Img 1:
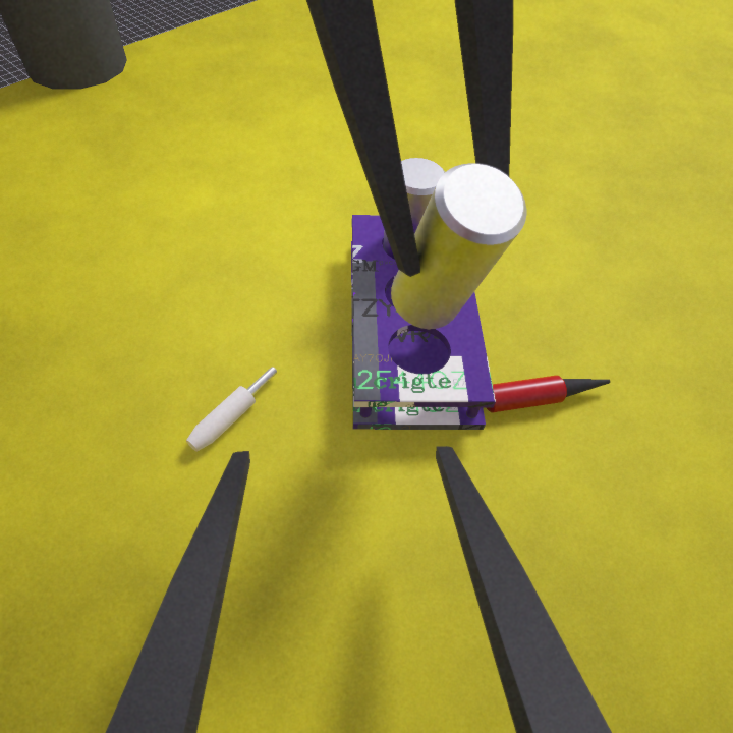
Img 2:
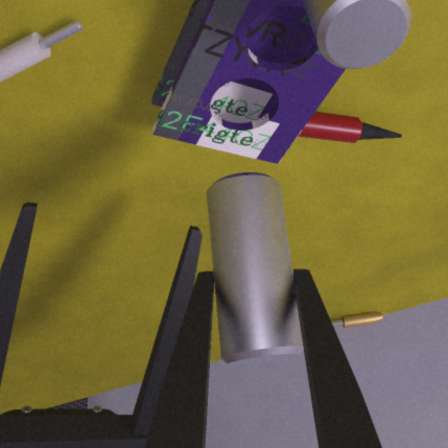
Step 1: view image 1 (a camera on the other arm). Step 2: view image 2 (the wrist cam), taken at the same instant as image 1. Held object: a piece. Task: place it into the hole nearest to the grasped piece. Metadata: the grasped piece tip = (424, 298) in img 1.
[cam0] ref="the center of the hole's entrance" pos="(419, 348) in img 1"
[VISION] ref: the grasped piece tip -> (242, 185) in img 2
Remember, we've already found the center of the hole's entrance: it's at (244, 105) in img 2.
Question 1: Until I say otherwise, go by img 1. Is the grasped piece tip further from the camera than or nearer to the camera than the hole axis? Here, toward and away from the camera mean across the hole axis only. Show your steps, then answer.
Img 1: tip at (424, 298), hole at (419, 348)
Img 2: tip at (242, 185), hole at (244, 105)
Let g be the gap along the axis, d the offset away from img 1's camera, and s the offset to the right in img 1
s ≈ -1.9 mm
In img 1 it looks 18.8 mm out along the axis: 0.62 g + 0.79 d = 18.8
In img 2 it looks 28.0 mm out along the axis: 0.68 g - 0.51 d + 0.53 s = 28.0
Solving: g = 38.1 mm, d = -6.1 mm
Final answer: Nearer

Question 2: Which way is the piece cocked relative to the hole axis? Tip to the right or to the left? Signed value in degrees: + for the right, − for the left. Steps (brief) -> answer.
Tip at (424, 298)
50 mm back along its center line: (470, 221)
If it were straight, that would be at (446, 186)
The difference has a component of 30.0 px to the right
At about 3.37 px/mm, that's 30.0 / 3.37 = 8.9 mm
Its tail end leans asin(8.9 / 50) = 10° that way, so its tip points to the left
Final answer: -10

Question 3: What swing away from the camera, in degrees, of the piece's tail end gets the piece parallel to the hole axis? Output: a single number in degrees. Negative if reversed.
14
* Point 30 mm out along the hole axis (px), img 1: (428, 302)
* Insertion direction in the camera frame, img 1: [-0.04, 0.58, 0.81]
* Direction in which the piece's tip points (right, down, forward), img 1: [-0.17, 0.34, 0.93]
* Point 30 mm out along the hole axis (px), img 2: (254, 160)
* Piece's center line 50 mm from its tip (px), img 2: (259, 324)
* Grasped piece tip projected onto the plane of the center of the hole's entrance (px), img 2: (231, 113)
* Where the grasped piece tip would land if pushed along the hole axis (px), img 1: (413, 358)

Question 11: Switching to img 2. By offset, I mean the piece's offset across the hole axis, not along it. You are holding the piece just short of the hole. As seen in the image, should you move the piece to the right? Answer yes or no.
Yes

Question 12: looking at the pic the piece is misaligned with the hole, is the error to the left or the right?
to the left
